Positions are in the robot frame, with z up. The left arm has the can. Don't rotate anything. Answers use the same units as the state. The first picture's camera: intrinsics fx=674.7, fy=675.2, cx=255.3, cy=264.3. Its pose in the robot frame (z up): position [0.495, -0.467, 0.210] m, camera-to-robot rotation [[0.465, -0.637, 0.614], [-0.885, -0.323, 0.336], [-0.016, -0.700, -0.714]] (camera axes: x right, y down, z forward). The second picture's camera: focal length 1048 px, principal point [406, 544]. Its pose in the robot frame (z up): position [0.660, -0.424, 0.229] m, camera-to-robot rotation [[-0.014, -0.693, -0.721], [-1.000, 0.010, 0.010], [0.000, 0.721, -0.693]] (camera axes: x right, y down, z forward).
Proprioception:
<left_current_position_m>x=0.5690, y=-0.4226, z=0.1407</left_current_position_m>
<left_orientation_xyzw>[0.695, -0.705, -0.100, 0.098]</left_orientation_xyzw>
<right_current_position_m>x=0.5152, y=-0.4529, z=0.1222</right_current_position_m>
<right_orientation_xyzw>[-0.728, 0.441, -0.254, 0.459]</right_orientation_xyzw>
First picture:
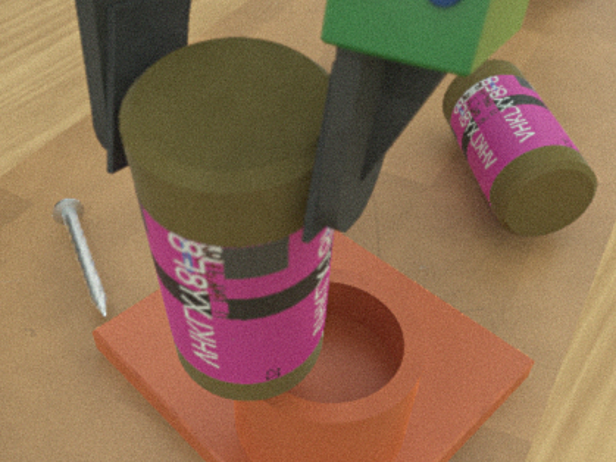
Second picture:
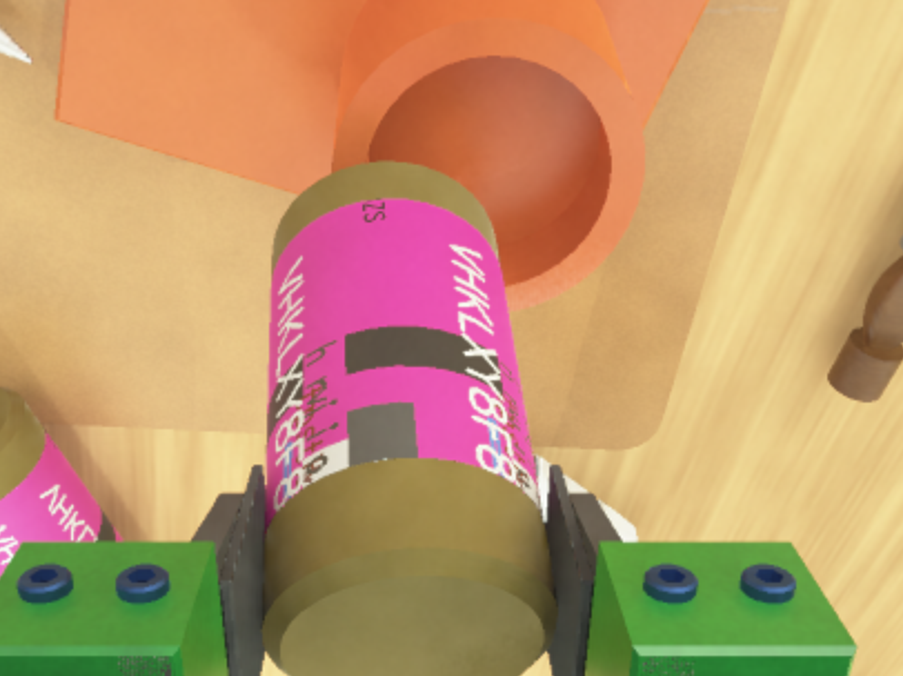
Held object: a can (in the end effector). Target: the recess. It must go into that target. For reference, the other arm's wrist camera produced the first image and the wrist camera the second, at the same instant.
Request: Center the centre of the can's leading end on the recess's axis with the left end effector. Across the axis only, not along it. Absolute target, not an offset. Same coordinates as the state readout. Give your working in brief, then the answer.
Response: Now at x=0.5690, y=-0.4226, z=0.1407
Move by x=0.0096, y=-0.0151, z=0.0000
x: 0.5690 + 0.0096 = 0.5786
y: -0.4226 - 0.0151 = -0.4377
z: 0.1407 + 0.0000 = 0.1407
Final answer: x=0.5786, y=-0.4377, z=0.1407
